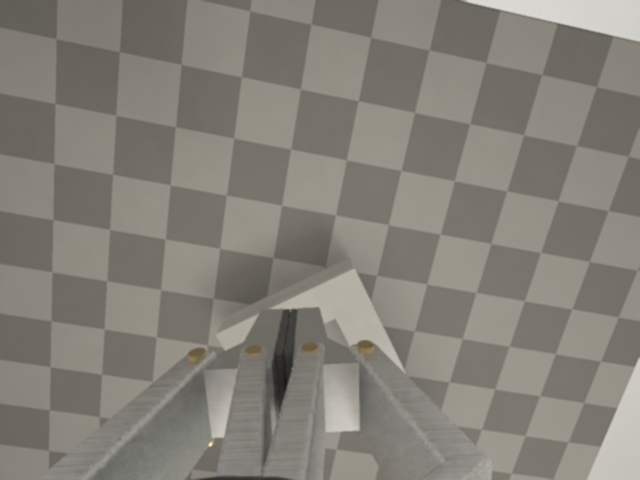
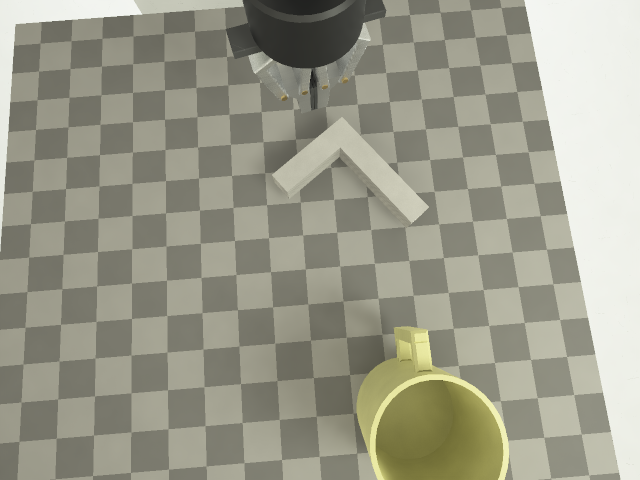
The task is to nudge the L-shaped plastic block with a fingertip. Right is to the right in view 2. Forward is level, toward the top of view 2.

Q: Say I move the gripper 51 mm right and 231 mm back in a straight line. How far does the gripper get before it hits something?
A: About 212 mm
